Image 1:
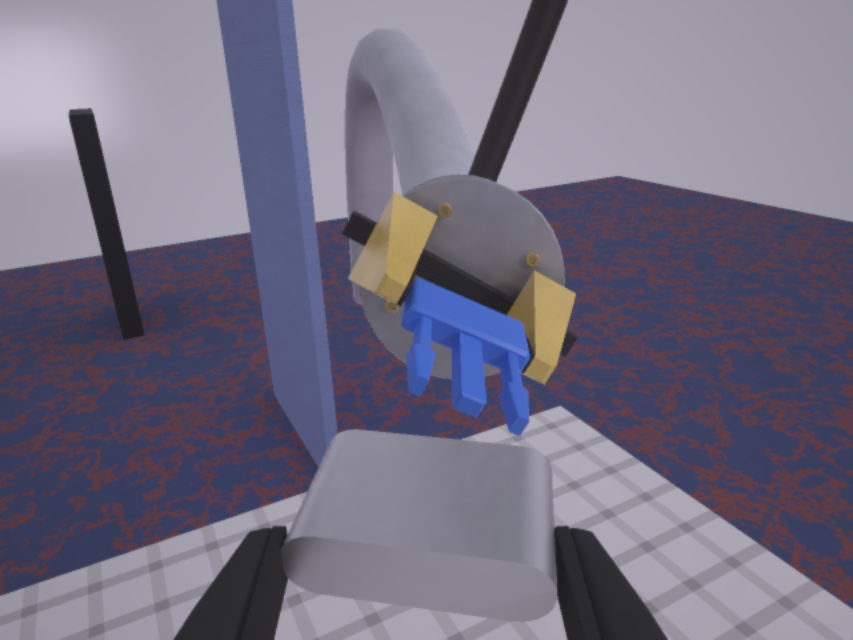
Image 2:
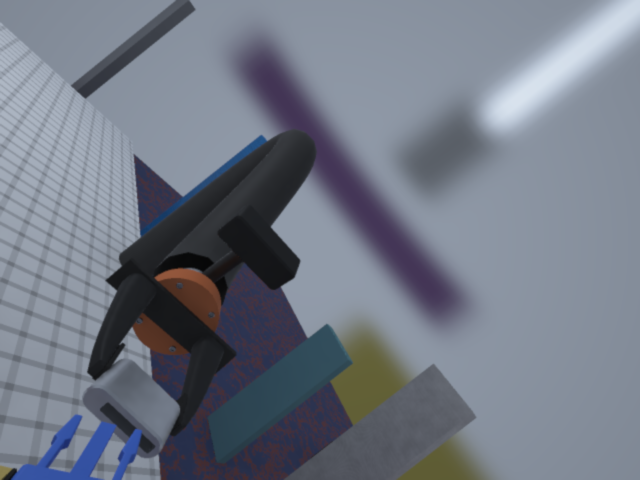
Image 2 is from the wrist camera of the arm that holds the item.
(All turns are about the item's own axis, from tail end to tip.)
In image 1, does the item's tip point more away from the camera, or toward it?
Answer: Toward
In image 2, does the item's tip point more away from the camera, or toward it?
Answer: Away
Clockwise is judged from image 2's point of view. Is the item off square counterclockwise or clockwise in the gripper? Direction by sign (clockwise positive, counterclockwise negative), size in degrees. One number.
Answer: 3.1
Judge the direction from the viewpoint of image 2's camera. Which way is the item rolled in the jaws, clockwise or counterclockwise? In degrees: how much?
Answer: Clockwise, 3.1°
